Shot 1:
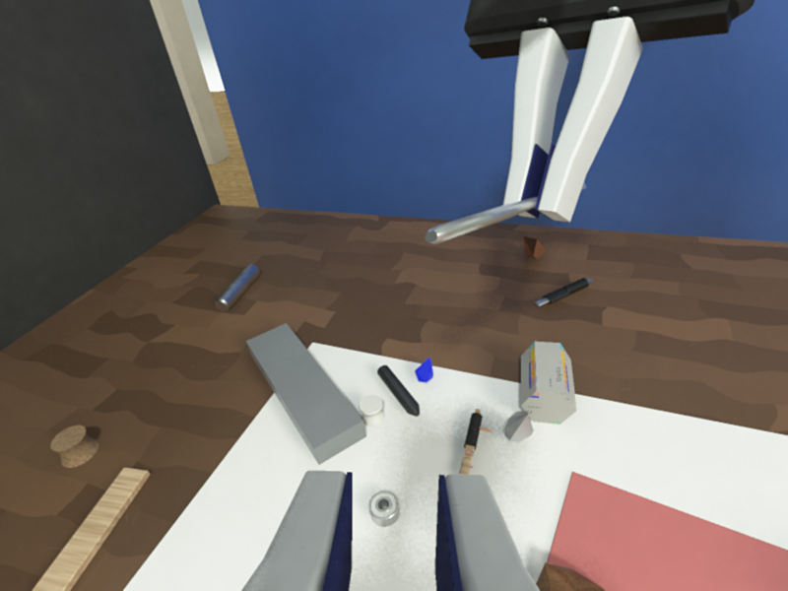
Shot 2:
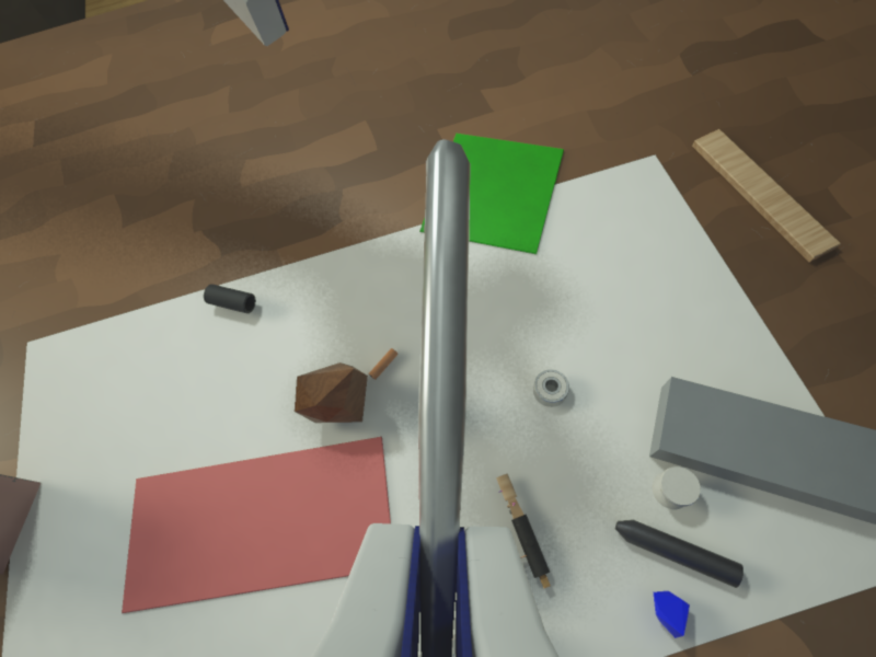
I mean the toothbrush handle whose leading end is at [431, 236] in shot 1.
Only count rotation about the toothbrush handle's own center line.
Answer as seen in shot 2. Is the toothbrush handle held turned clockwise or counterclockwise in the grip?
Clockwise

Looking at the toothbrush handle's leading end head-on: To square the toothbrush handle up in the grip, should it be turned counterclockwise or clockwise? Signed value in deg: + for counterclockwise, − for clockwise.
-27.1

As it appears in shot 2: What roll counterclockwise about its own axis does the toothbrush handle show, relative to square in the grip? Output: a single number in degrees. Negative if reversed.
-27.1
